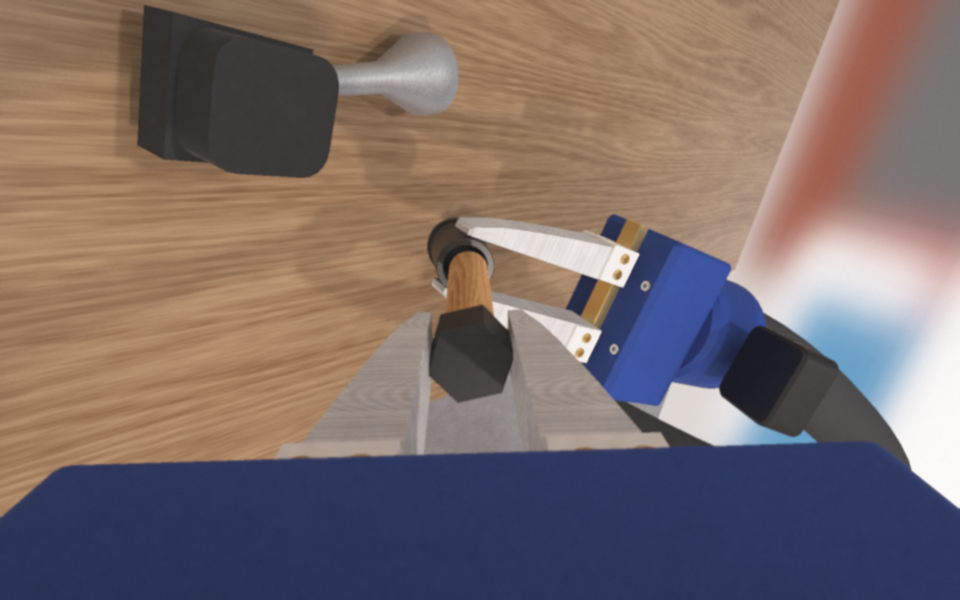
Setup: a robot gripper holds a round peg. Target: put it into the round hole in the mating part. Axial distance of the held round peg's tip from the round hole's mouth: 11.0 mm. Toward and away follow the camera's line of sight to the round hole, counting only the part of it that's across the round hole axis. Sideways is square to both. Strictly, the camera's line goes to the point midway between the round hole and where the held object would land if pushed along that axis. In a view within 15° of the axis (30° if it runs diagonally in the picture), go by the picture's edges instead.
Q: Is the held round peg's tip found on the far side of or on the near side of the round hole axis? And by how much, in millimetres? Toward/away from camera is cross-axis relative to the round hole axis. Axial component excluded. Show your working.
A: Tip at [468, 269], round hole at [465, 267]
Gap along the axis ≈ 11.0 mm
Pushed straight in, it lands at [464, 261]
Its miss has a component of 5.3 px to the near side
Scale that way ≈ 2.39 px/mm
Offset = 5.3 / 2.39 = 2.2 mm
So: near side, 2.2 mm
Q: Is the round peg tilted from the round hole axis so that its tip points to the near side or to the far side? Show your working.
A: Tip at [468, 269]
50 mm back along its center line: [469, 312]
If it were straight, that would be at [490, 318]
The difference has a component of 12.6 px to the near side
At about 3.06 px/mm, that's 12.6 / 3.06 = 4.1 mm
Its rear end leans asin(4.1 / 50) = 5° that way, so its tip points to the far side
So: far side
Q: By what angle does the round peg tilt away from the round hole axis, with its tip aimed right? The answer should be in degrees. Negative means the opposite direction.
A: +6
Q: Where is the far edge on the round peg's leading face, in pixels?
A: [474, 284]
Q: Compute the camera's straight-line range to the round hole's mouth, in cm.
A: 23.3 cm
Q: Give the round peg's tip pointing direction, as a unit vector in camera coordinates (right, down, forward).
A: [-0.03, -0.31, 0.95]
